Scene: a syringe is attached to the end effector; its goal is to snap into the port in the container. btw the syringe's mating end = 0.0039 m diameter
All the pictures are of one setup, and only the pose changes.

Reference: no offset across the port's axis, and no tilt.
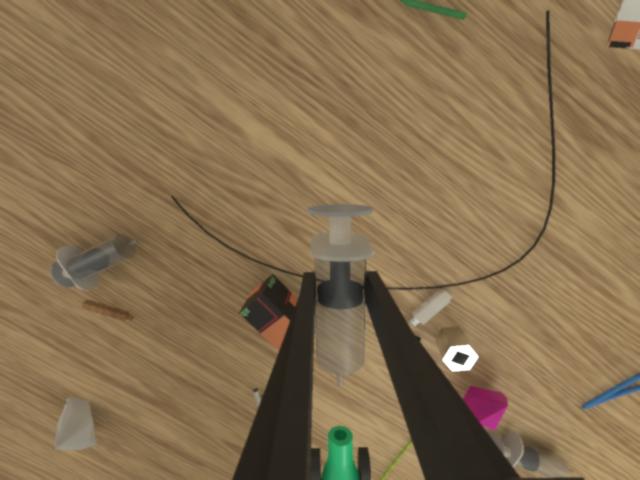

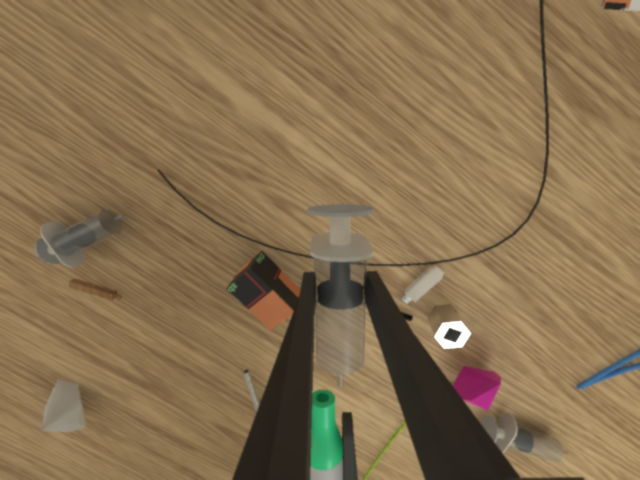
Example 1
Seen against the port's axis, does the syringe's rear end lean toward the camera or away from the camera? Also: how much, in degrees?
0.0 deg

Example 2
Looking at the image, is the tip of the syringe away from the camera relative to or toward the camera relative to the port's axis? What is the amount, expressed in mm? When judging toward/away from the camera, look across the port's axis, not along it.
Away, 0.8 mm

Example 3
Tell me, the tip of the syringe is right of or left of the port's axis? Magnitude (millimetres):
Right, 8.7 mm
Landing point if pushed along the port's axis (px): (340, 396)
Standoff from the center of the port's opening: 6.7 mm

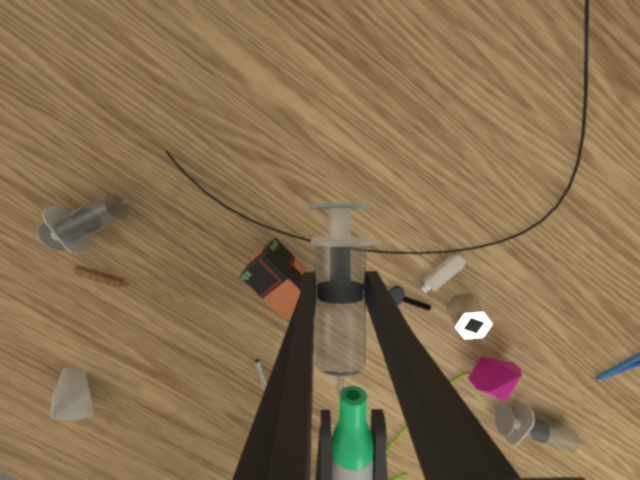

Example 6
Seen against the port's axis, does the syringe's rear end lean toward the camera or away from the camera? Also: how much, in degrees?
Away, 12.4 deg

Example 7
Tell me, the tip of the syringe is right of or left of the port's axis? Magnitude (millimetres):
Left, 5.8 mm
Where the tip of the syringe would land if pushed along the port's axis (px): (340, 394)
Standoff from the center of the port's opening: 0.5 mm

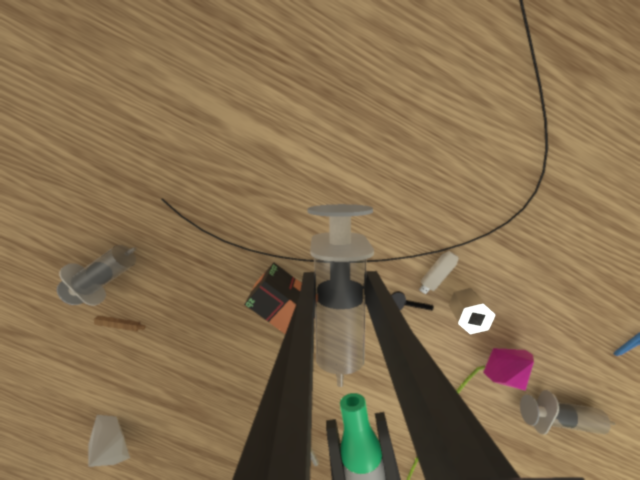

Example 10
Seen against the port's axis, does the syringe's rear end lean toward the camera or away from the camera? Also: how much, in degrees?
Toward, 0.4 deg

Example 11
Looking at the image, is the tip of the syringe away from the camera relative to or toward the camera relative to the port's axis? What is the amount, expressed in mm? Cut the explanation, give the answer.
Away, 1.2 mm

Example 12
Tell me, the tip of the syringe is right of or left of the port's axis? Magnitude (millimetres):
Left, 4.5 mm
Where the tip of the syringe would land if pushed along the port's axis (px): (343, 401)
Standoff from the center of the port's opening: 9.2 mm

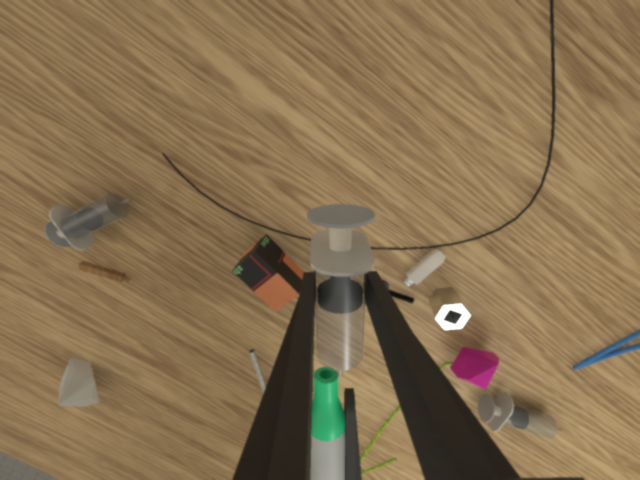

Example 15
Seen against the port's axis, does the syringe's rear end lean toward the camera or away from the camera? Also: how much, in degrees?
Toward, 6.0 deg

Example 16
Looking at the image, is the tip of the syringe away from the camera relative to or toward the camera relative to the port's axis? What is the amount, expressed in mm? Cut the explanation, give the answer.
Toward, 0.8 mm

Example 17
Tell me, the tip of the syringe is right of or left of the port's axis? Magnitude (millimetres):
Right, 7.0 mm
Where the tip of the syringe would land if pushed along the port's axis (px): (339, 375)
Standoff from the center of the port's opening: 0.3 mm

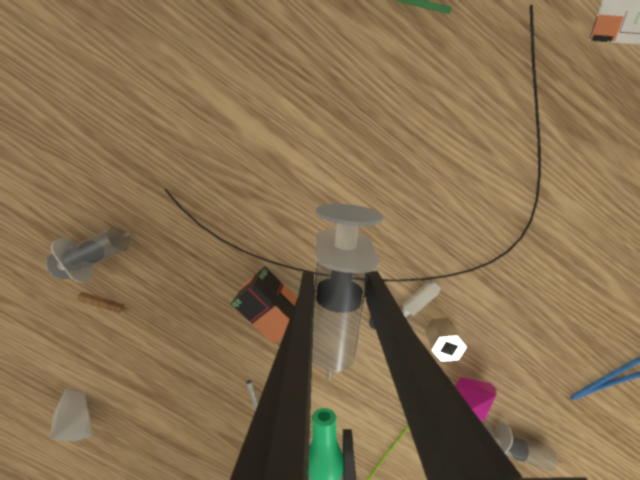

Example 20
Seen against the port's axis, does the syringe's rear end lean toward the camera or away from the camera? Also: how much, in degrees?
Toward, 6.6 deg

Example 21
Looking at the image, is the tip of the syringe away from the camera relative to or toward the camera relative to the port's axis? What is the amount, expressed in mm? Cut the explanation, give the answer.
0.0 mm

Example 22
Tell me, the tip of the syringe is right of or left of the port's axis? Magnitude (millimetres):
Right, 2.7 mm
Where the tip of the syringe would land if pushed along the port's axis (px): (329, 416)
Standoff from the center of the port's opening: 22.8 mm

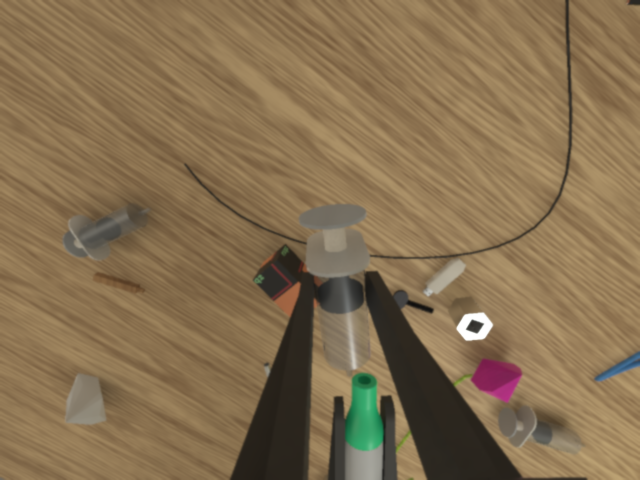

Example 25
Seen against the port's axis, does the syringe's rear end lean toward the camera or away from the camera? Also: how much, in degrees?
Toward, 9.8 deg

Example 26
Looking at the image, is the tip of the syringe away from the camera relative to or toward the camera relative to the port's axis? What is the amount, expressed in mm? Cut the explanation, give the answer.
Away, 2.0 mm

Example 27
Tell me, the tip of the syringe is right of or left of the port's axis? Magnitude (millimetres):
Left, 7.4 mm
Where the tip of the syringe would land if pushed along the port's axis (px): (349, 376)
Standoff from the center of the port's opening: 1.3 mm

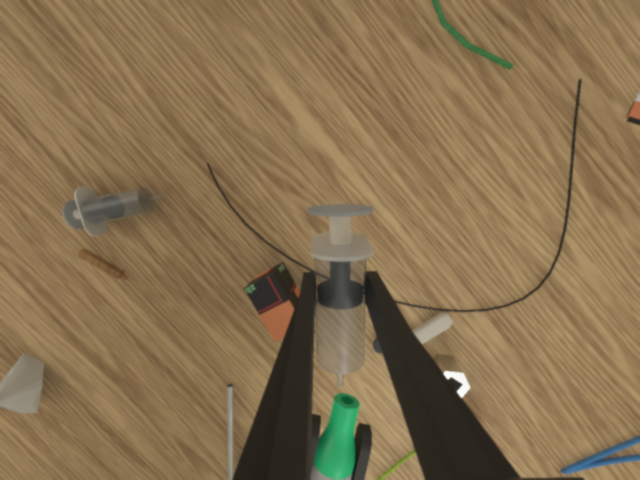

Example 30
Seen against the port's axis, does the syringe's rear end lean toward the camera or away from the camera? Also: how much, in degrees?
Toward, 11.3 deg

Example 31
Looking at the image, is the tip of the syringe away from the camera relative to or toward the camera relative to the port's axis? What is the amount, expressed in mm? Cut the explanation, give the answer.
0.0 mm

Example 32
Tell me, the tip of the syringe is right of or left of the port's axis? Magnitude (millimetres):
Left, 4.9 mm
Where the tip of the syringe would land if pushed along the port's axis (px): (337, 397)
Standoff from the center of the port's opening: 6.2 mm
